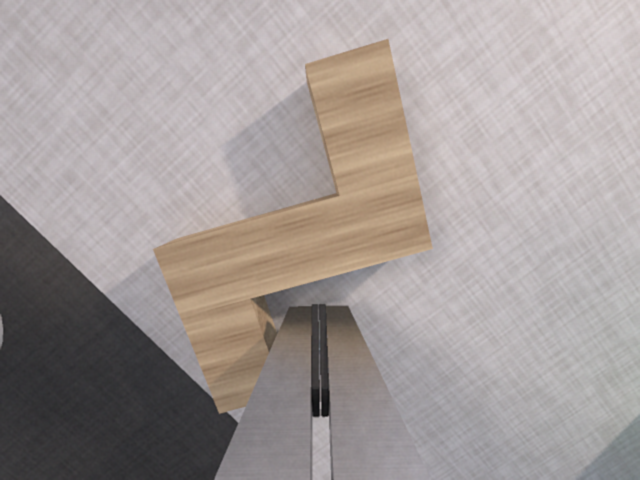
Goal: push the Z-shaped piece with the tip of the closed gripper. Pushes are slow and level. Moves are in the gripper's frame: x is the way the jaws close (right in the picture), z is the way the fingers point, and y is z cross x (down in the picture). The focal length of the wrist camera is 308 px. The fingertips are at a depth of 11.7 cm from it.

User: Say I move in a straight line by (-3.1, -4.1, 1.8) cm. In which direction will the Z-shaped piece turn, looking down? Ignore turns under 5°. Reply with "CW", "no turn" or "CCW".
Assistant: CW

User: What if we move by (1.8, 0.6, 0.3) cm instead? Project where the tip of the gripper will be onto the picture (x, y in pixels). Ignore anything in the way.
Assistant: (365, 323)
